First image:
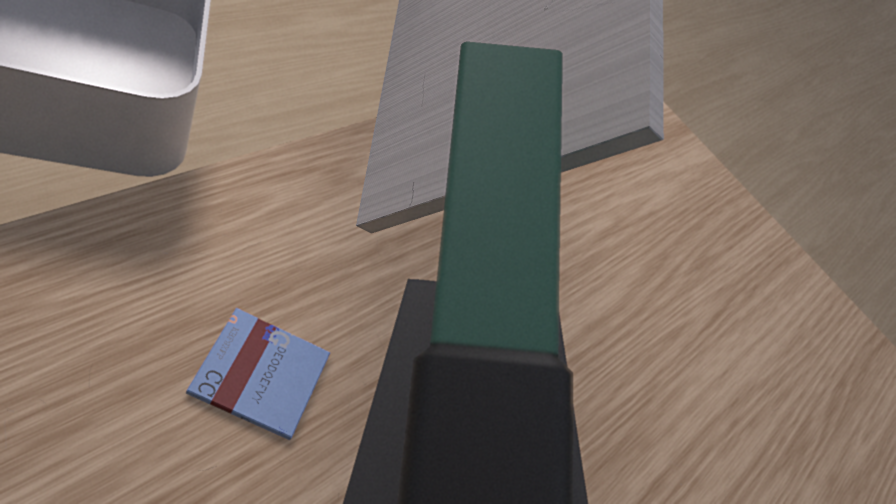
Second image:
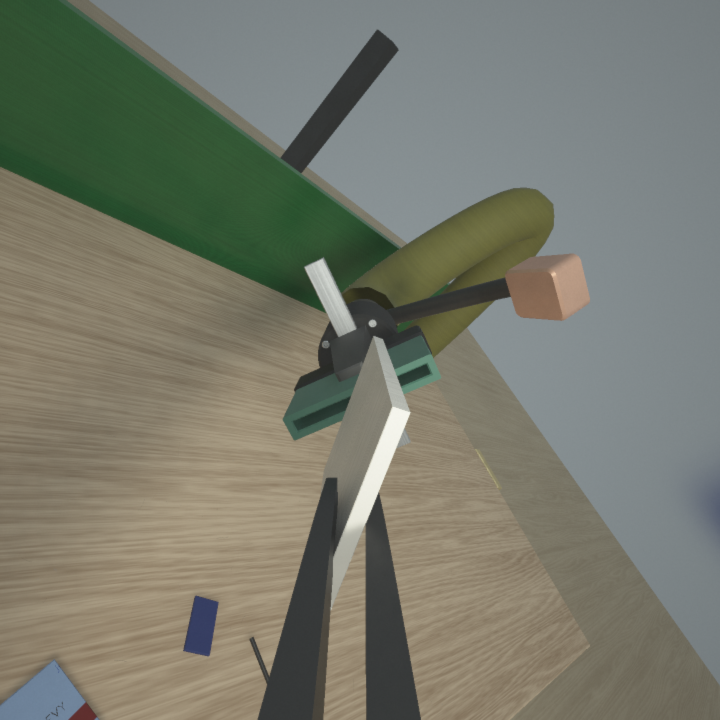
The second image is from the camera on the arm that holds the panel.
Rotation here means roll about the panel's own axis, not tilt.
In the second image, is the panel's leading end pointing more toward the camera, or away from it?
Away

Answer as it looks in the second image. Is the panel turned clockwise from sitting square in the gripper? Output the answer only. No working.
Yes

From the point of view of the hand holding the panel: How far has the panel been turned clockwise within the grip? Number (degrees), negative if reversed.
19.9

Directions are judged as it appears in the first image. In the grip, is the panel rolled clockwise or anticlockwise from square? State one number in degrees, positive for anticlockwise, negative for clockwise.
19.9

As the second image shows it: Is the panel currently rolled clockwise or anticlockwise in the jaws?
Clockwise
